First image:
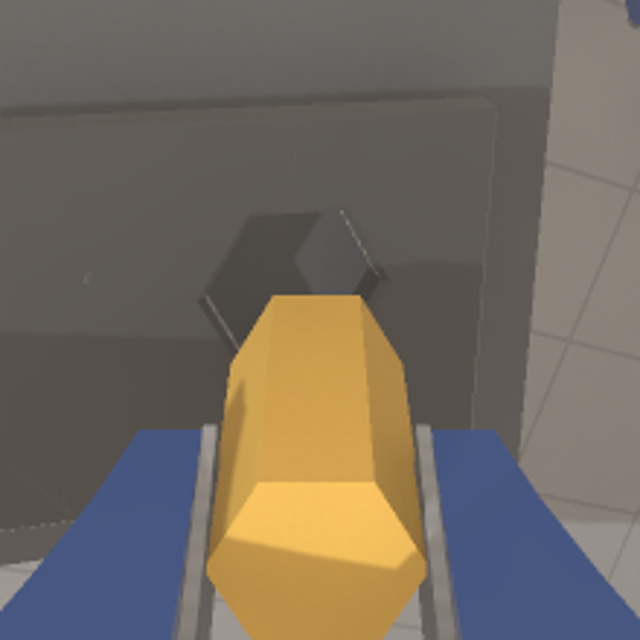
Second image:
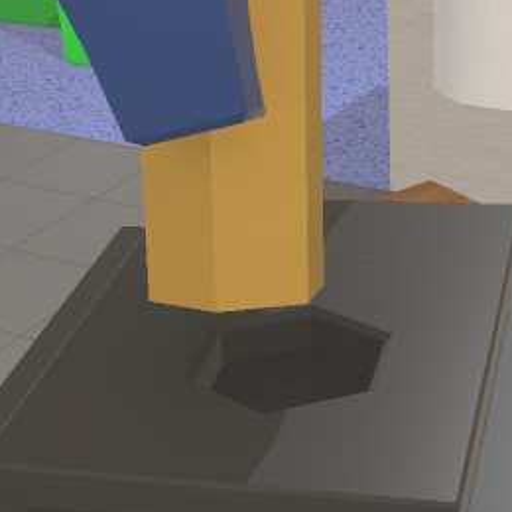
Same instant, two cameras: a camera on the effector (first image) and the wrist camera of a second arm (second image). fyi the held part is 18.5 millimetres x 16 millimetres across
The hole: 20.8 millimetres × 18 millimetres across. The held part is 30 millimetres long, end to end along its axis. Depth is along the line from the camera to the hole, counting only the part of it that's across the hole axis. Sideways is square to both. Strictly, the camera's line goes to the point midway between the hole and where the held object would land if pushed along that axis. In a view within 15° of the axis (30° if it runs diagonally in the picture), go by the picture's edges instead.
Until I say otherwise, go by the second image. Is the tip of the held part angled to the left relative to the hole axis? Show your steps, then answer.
Tip at (237, 292)
10 mm back along its center line: (234, 192)
If it were straight, that would be at (229, 200)
The difference has a component of 5.7 px to the right
At about 10.22 px/mm, that's 5.7 / 10.22 = 0.6 mm
Its back end leans asin(0.6 / 10) = 3° that way, so its tip points to the left
Answer: Yes
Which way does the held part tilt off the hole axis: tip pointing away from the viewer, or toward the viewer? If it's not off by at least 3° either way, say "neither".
Toward
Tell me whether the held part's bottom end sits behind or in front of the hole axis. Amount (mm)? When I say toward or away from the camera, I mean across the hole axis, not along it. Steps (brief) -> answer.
The second image: tip at (237, 292), hole at (289, 355)
The first image: tip at (316, 364), hole at (296, 291)
Let g be the gap along the axis, d the offset away from the second image's camera, and s the offset to the right in the second image
s ≈ -4.8 mm
In the second image it looks 6.7 mm out along the axis: 0.87 g + 0.5 d + 0.01 s = 6.7
In the first image it looks -1.8 mm across the axis (right is positive): -0.98 d + 0.21 s = -1.8
Solving: g = 7.3 mm, d = 0.8 mm
Answer: 0.8 mm behind
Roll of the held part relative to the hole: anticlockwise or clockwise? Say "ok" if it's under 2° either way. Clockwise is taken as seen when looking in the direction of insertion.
Anticlockwise
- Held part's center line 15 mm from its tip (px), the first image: (316, 453)
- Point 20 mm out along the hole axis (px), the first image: (349, 389)
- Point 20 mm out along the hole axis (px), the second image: (277, 172)
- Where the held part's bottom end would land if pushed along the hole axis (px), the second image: (243, 355)
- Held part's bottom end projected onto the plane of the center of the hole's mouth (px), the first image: (299, 329)
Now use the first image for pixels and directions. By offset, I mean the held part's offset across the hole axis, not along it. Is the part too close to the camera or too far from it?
Too far
